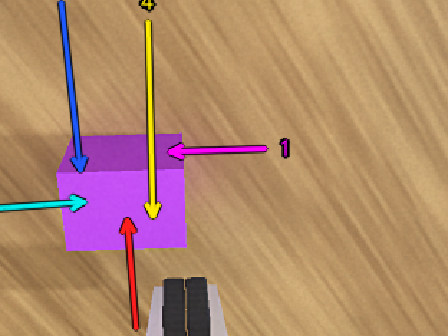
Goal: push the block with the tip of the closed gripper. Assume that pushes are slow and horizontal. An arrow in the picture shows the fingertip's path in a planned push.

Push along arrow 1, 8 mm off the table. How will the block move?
It slides, and turns counterclockwise by about 10° (seen from above).
